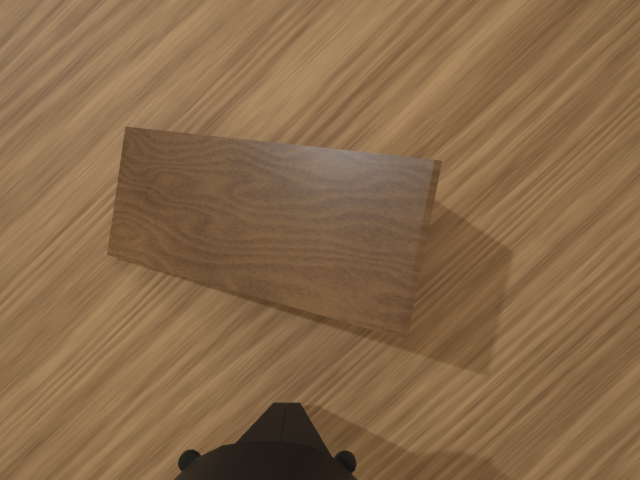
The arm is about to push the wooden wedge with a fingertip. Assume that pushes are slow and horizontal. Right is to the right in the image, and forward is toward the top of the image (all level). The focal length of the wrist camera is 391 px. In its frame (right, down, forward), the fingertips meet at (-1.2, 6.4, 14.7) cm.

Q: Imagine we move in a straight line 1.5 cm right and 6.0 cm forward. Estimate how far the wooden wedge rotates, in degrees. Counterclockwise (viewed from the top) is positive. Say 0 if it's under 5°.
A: 15
